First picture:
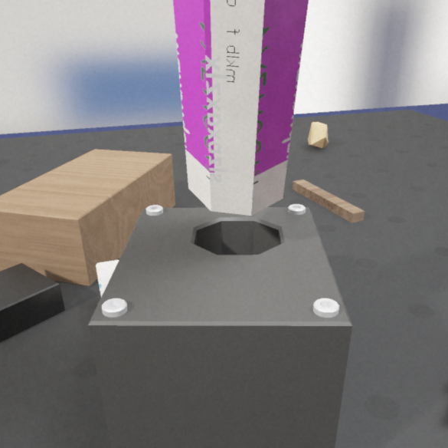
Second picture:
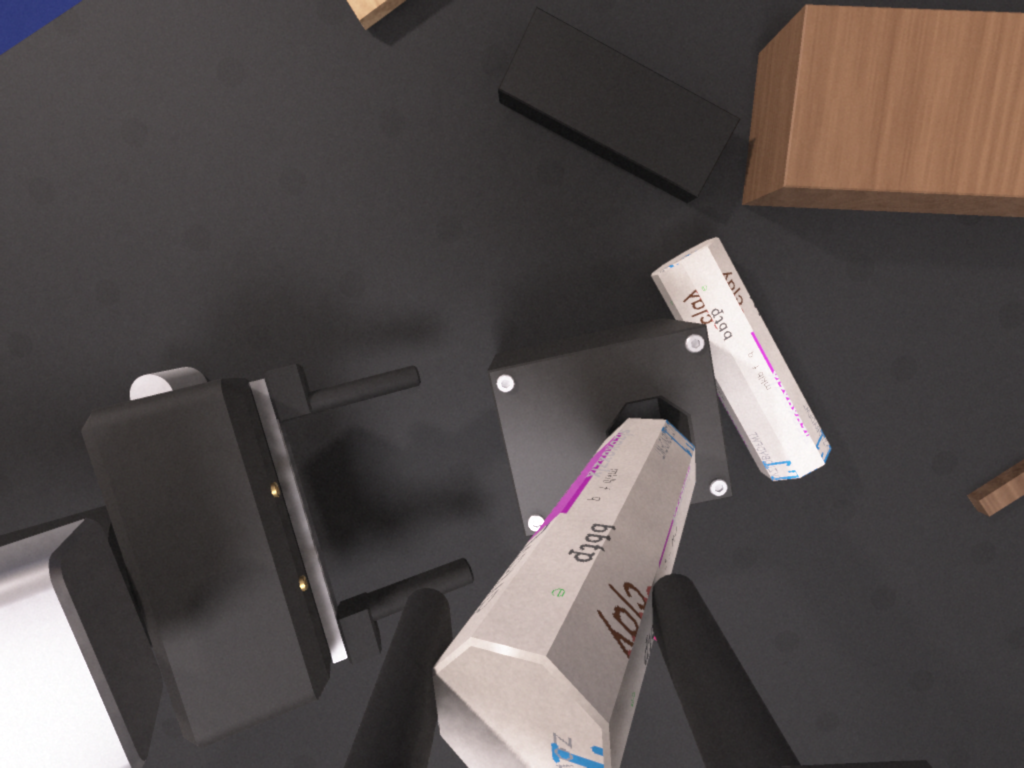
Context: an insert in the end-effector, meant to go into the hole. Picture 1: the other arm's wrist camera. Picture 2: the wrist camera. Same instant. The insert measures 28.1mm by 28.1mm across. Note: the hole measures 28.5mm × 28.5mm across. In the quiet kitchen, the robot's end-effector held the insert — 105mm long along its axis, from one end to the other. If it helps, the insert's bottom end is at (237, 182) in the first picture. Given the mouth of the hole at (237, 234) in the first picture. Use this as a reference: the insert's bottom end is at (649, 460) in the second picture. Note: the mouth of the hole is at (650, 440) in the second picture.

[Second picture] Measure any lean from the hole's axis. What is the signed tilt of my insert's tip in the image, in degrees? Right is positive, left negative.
23°
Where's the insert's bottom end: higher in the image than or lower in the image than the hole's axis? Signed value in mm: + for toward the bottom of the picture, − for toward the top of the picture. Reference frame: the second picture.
+1.3
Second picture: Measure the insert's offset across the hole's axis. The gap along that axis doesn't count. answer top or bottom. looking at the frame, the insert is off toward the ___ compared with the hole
bottom
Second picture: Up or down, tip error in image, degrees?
Up 6°
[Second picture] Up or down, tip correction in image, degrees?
Down 6°
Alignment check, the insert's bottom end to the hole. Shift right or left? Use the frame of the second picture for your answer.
right
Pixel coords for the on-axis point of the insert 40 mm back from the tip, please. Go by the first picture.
(241, 53)
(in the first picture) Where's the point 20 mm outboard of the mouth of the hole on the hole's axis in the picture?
(237, 175)
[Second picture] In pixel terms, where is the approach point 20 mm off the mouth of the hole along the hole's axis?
(665, 456)
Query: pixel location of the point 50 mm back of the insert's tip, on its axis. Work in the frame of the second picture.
(609, 539)
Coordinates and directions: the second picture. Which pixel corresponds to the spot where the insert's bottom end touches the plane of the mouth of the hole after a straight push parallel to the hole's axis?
(636, 443)
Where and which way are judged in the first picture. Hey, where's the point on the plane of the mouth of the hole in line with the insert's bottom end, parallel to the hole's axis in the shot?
(237, 241)
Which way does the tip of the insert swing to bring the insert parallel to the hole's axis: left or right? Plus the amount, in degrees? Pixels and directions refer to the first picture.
right, 1°
